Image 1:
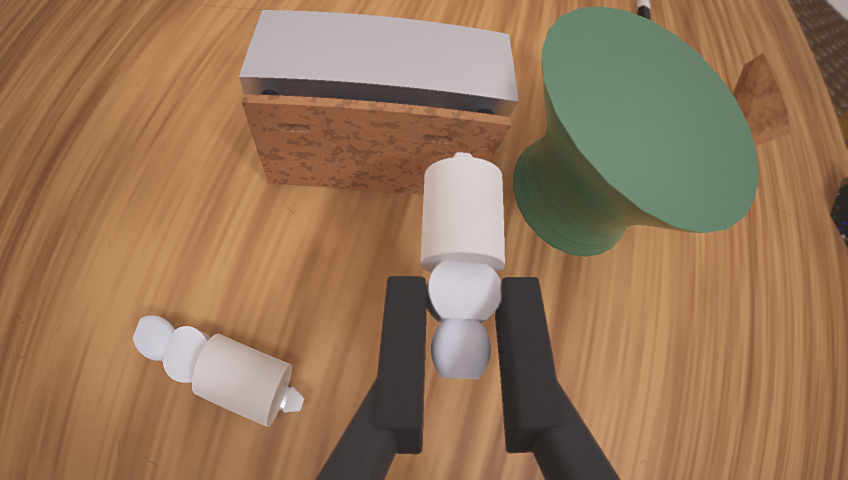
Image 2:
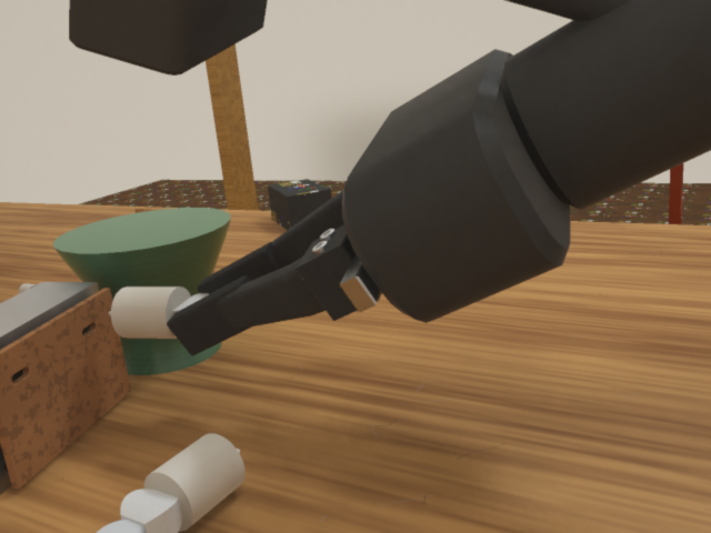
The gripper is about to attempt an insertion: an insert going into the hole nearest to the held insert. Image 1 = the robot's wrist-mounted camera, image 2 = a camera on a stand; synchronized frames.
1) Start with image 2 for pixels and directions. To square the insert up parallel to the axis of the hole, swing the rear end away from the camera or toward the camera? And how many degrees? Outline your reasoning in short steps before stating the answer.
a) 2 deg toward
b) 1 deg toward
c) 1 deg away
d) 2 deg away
If it were straight, the insert would be seen about 56° from end-on
It's seen about 54° from end-on
Its rear end leans 56 - 54 = 2° toward the camera, so its tip points away from the camera
Final answer: d

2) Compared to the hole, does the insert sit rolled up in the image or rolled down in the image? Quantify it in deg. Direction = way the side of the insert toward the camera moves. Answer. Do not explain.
2 deg down

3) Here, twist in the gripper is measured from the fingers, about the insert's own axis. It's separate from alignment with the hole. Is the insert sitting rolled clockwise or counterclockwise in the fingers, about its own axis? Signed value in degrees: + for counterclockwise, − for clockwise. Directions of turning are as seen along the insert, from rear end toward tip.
-8

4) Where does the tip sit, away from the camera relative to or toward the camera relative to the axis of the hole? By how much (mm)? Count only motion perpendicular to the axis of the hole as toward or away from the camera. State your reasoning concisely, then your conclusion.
Image 2: tip at [111, 312], hole at [89, 329]
Image 1: tip at [463, 154], hole at [436, 139]
Let g be the gap along the axis, d the offset away from image 2's camera, and s the offset downward in image 2
s ≈ -6.9 mm
In image 2 it looks 7.9 mm out along the axis: 0.81 g + 0.58 d + 0.01 s = 7.9
In image 1 it looks 6.9 mm across the axis (right is positive): 0.84 d - 0.55 s = 6.9
Solving: g = 7.2 mm, d = 3.7 mm
Final answer: 3.7 mm away

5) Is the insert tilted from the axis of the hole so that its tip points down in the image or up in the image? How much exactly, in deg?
0 deg

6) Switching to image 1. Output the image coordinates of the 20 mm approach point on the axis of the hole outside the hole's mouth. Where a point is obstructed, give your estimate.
[436, 204]

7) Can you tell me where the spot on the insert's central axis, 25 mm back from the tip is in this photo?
[462, 243]

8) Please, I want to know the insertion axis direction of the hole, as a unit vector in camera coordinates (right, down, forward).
[0.01, -0.93, 0.36]

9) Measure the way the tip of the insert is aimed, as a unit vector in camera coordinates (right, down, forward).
[0.04, -0.93, 0.38]

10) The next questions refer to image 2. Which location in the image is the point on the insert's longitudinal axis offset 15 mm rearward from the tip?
[144, 312]

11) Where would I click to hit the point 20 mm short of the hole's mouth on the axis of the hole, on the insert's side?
[134, 330]

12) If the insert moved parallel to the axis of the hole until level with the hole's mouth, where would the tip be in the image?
[95, 312]

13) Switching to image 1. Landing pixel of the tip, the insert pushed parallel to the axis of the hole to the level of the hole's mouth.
[462, 131]
